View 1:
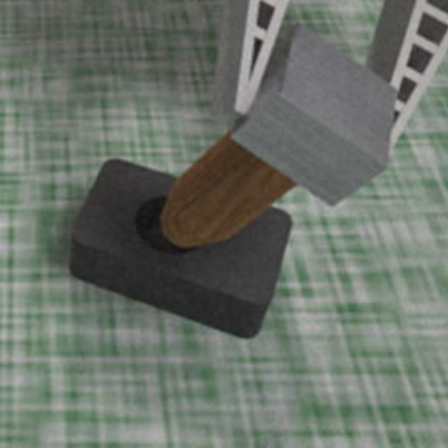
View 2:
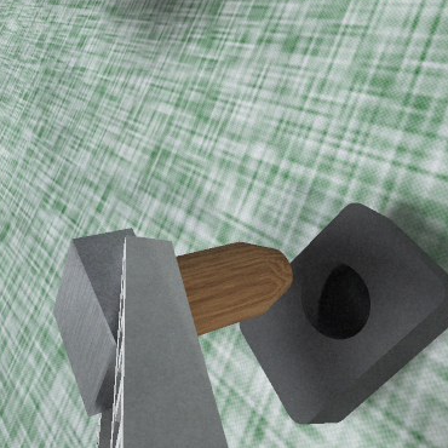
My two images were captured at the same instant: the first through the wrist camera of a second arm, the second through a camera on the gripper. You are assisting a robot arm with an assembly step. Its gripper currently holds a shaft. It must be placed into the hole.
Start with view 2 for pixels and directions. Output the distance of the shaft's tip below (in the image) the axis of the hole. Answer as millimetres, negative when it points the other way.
-3.8
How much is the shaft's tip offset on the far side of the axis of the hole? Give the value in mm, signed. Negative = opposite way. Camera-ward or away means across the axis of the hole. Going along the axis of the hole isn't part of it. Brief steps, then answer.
View 2: tip at (277, 269), hole at (334, 298)
View 1: tip at (179, 227), hole at (171, 224)
Let g be the gap along the axis, d the offset away from view 2's camera, and s the offset downward in view 2
s ≈ -3.8 mm
In view 2 it looks 16.5 mm out along the axis: 0.45 g + 0.89 d + 0.02 s = 16.5
In view 1 it looks -0.5 mm out along the axis: 0.61 g - 0.68 d + 0.4 s = -0.5
Solving: g = 14.3 mm, d = 11.4 mm
Final answer: 11.4
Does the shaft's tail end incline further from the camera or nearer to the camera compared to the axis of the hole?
further
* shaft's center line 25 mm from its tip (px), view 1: (233, 182)
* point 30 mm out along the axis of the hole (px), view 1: (184, 158)
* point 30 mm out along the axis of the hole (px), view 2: (279, 284)
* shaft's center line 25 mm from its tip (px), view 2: (211, 287)
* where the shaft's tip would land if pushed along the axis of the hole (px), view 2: (301, 276)
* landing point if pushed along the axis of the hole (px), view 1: (172, 257)
